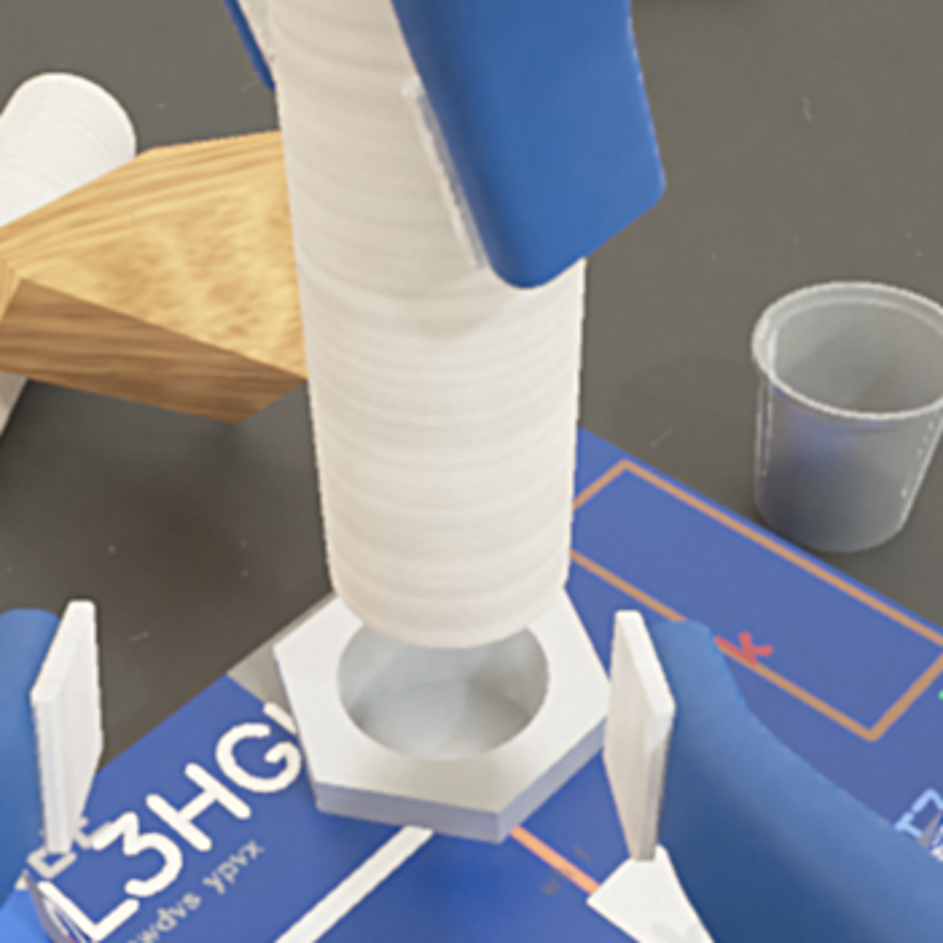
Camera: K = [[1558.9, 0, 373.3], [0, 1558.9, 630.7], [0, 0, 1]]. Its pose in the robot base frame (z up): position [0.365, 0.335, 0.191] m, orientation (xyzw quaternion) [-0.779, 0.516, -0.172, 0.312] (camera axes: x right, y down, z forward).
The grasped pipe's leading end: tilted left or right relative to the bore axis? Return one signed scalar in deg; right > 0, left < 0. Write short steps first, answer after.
Leading end at x=448, y=558
30 mm back along its center line: x=442, y=355
If it were straight, that would be at x=442, y=355
The difference has a component of 0.3 px left
At about 9.68 px/mm, that's 0.3 / 9.68 = 0.0 mm
Its top leans asin(0.0 / 30) = 0° that way
Answer: 0
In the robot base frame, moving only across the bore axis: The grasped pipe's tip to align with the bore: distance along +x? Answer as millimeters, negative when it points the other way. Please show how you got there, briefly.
Move right ≈ -1.2 mm, along [0.40, -0.92, 0.00]
Move to the far side ≈ 3.2 mm, along [0.92, 0.40, 0.00]
x: -1.2 × 0.4 + 3.2 × 0.92 = 2.5 mm
Answer: +2.5
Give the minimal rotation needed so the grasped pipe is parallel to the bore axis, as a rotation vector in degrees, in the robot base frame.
[0, 0, 0]
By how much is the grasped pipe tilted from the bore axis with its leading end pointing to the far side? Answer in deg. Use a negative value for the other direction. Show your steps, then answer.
Leading end at x=448, y=558
30 mm back along its center line: x=442, y=355
If it were straight, that would be at x=442, y=355
The difference has a component of 0.1 px to the near side
At about 6.09 px/mm, that's 0.1 / 6.09 = 0.0 mm
Its top leans asin(0.0 / 30) = 0° that way
Answer: 0
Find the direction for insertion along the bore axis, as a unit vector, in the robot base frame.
[0.00, 0.00, -1.00]
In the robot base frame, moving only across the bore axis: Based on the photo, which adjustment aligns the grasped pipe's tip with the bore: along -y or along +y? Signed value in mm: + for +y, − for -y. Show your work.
Move right ≈ -1.2 mm, along [0.40, -0.92, 0.00]
Move to the far side ≈ 3.2 mm, along [0.92, 0.40, 0.00]
y: -1.2 × -0.92 + 3.2 × 0.4 = 2.4 mm
Answer: +2.4
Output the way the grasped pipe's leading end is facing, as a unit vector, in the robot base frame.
[0.00, 0.00, -1.00]
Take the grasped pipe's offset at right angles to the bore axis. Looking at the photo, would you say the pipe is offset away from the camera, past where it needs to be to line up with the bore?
No
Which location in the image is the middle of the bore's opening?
x=442, y=674
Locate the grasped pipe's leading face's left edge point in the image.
x=330, y=562
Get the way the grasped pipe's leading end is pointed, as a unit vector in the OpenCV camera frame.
[0.06, 0.66, 0.75]
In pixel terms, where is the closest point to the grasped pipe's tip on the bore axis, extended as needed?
x=437, y=539
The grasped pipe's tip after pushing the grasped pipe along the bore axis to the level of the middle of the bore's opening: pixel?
x=452, y=692
